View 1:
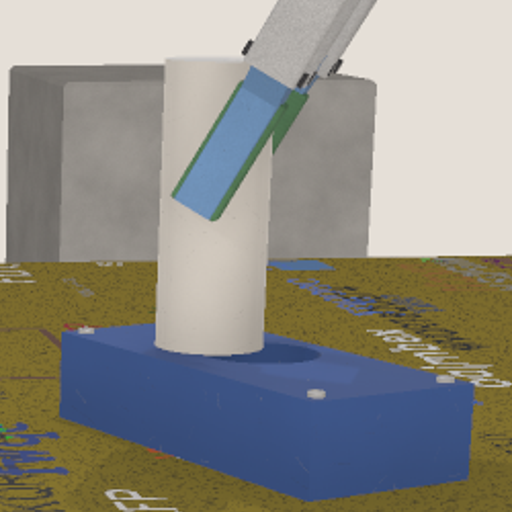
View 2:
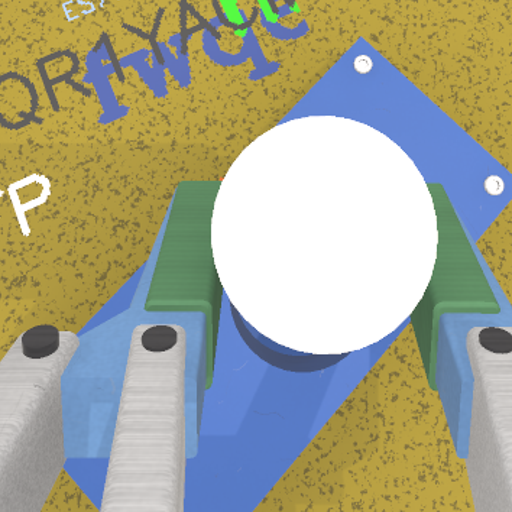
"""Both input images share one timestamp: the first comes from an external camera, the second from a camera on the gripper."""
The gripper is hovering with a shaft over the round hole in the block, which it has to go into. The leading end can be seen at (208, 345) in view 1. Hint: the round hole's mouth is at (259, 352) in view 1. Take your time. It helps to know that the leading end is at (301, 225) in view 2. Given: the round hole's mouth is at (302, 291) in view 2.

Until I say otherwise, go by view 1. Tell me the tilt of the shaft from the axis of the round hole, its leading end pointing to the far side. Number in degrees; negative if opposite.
0
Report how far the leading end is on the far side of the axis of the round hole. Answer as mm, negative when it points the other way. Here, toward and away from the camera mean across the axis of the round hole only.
+2.2
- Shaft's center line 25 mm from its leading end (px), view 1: (212, 261)
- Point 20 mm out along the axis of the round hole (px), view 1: (262, 285)
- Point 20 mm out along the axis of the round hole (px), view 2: (306, 299)
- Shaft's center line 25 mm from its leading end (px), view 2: (306, 226)
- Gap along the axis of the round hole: 1.3 mm
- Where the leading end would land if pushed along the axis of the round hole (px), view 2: (301, 225)
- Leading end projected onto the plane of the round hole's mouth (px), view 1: (208, 349)
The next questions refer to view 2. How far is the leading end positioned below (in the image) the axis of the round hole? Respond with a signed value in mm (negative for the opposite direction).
-15.1
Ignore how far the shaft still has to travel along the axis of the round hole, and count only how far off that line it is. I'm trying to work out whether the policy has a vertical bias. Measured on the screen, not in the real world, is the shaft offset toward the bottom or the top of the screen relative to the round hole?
Top
